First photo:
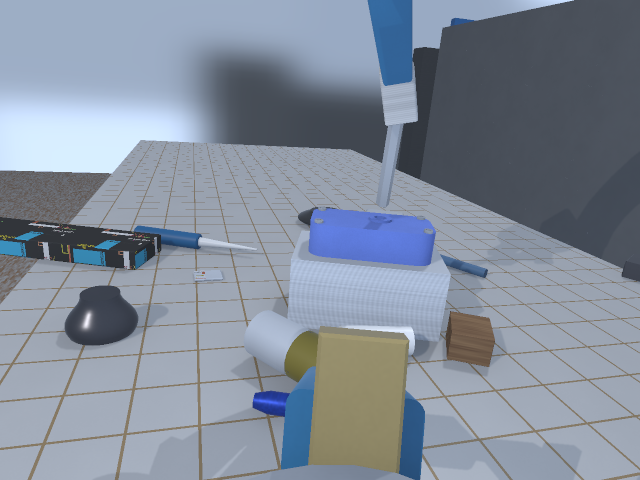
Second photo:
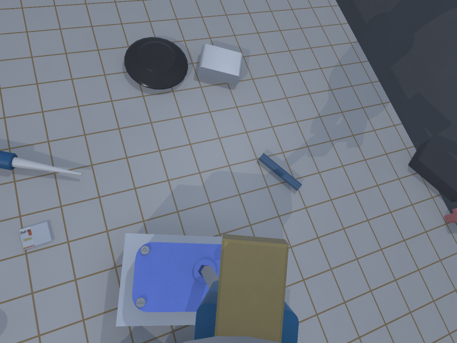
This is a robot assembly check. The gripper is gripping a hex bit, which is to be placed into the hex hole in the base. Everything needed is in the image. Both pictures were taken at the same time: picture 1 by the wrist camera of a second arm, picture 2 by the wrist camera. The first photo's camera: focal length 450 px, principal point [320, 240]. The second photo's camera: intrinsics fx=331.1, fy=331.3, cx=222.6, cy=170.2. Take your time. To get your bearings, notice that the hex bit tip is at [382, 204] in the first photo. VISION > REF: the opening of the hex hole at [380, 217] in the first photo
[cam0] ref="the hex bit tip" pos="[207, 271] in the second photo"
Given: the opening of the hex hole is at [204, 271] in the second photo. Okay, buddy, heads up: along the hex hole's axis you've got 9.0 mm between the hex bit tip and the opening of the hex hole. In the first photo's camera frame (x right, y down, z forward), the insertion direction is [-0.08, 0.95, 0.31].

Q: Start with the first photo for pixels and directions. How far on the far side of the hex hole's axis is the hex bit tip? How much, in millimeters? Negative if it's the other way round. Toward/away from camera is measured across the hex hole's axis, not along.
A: -1
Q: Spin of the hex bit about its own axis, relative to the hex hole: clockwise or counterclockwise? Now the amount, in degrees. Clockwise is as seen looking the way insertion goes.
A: 0°
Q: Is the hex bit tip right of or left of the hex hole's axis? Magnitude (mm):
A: 0 mm
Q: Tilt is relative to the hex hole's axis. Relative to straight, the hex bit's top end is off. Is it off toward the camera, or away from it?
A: toward
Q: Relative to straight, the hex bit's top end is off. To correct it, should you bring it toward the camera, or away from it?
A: away
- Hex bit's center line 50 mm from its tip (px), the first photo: [394, 132]
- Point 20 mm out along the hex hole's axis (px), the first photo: [384, 187]
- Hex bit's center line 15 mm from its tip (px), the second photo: [211, 279]
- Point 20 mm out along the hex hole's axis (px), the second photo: [210, 268]
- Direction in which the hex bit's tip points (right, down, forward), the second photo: [-0.22, -0.01, 0.98]
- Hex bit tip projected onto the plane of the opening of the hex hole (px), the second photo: [204, 272]
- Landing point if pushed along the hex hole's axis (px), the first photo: [380, 217]
